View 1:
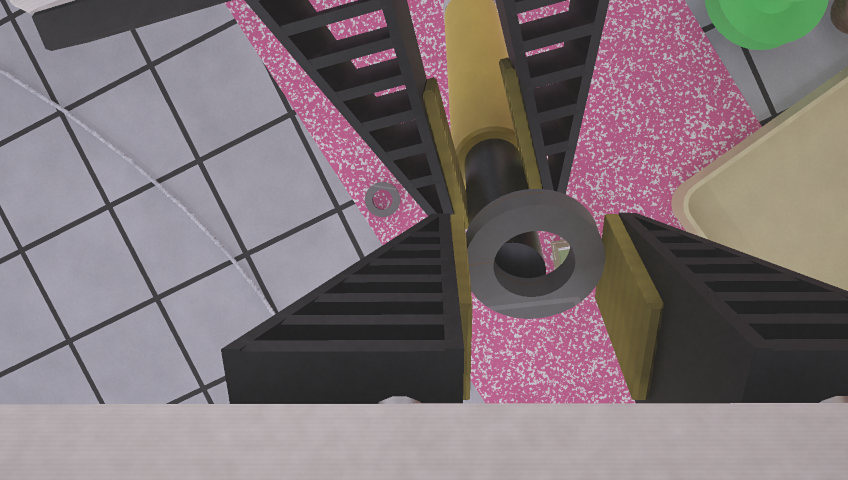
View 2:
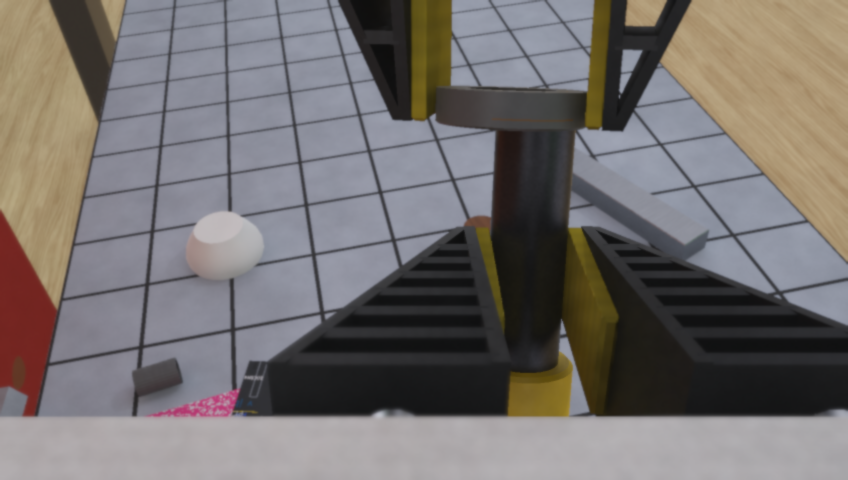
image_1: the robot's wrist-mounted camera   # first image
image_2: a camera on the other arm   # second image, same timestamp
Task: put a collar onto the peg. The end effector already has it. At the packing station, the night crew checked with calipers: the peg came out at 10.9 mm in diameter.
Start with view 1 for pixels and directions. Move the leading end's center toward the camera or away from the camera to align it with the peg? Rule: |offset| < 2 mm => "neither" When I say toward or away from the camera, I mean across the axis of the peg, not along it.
away
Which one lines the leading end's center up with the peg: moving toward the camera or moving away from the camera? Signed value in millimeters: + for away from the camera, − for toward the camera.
4
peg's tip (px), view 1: (509, 272)
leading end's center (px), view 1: (530, 246)
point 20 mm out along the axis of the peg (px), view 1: (523, 366)
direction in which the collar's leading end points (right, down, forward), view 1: [0.00, -0.56, 0.83]
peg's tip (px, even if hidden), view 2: (535, 126)
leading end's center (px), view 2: (510, 124)
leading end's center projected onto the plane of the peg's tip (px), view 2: (510, 128)
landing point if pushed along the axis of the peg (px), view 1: (530, 244)
